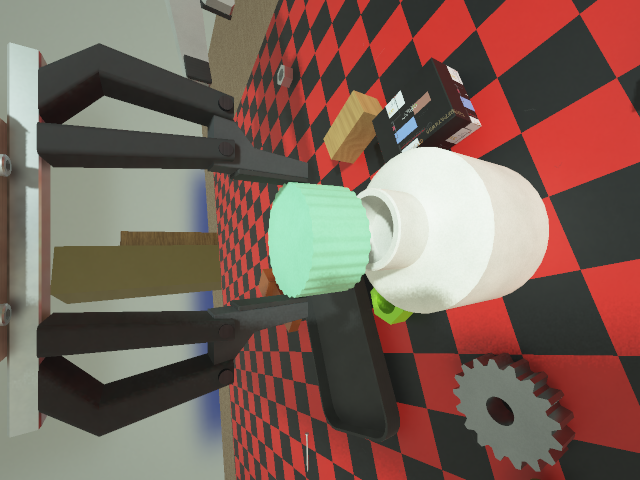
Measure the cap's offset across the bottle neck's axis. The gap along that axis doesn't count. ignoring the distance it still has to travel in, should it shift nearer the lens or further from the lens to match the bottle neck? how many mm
further from the lens, 4 mm

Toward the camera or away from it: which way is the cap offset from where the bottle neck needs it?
Toward

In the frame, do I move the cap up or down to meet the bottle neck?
up

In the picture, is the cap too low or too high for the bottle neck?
It's too low in the picture.

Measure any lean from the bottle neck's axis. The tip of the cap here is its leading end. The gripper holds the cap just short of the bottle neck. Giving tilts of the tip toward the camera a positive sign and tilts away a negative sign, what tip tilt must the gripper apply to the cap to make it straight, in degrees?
-2.7°
